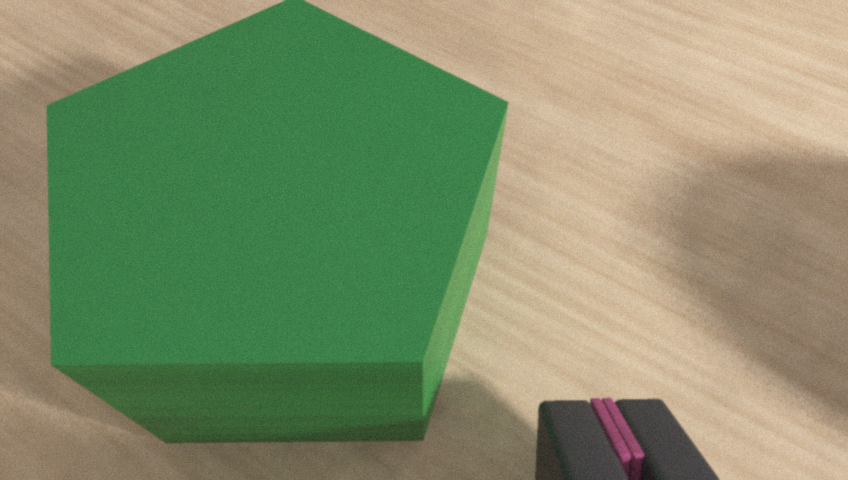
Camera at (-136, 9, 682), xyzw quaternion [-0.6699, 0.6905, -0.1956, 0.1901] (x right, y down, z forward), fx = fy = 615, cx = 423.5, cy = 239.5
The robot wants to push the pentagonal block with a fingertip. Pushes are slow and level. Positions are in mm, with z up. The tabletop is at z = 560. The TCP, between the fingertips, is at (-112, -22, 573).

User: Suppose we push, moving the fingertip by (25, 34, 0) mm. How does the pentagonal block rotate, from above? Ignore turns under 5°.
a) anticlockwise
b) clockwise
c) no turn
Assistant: c

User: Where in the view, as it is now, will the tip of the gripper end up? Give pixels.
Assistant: (398, 319)

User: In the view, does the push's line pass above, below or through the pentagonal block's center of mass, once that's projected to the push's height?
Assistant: Through it

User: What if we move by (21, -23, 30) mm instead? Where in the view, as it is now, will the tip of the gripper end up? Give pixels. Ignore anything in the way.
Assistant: (774, 246)

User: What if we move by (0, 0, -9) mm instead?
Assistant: (584, 458)

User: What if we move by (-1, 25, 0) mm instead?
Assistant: (449, 455)

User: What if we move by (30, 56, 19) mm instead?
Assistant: (262, 245)

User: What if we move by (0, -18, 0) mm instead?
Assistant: (701, 443)

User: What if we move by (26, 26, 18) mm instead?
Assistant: (442, 267)
